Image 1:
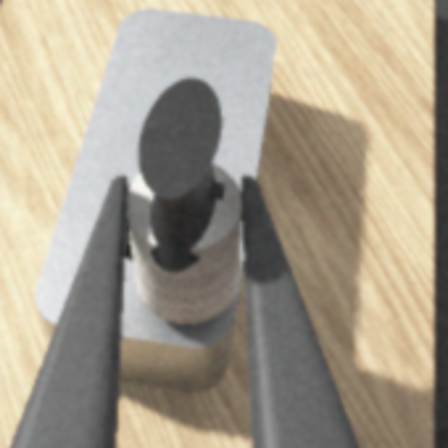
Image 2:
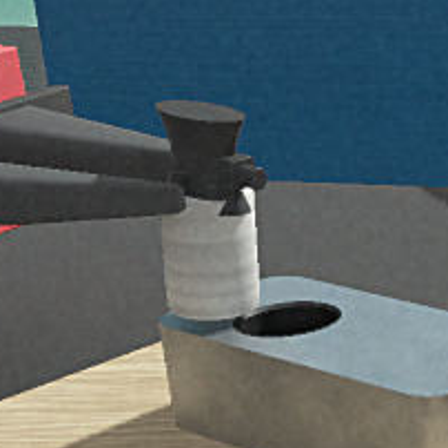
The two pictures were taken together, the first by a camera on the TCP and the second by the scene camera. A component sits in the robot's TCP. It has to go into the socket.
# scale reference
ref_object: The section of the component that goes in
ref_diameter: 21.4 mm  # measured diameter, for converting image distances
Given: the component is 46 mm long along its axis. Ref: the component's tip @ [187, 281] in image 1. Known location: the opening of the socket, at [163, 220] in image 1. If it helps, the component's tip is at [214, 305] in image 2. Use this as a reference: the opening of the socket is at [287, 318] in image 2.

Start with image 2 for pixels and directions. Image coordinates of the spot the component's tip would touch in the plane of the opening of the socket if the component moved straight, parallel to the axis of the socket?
[215, 317]
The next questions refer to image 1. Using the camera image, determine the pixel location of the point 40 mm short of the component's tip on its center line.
[181, 158]
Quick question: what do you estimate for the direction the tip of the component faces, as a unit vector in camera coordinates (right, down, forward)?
[0.03, 0.62, 0.78]
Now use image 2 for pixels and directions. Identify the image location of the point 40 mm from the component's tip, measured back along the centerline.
[201, 138]
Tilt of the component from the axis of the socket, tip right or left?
Left
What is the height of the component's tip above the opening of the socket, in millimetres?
3 mm
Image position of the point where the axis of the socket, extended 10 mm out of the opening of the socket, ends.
[282, 278]
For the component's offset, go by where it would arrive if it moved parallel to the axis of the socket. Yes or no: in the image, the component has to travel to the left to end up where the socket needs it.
No
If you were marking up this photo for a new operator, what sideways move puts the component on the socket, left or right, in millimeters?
Right, 16 mm
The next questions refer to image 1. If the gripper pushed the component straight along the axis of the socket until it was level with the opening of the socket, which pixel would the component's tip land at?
[187, 287]
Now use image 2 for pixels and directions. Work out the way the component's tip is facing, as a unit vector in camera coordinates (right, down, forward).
[-0.02, 0.92, 0.39]
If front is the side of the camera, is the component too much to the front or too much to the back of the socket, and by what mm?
Too much to the back, 7 mm.
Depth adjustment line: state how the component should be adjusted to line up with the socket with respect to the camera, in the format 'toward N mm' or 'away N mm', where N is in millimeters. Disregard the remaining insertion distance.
toward 7 mm
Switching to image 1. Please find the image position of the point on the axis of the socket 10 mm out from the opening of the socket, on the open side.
[162, 195]
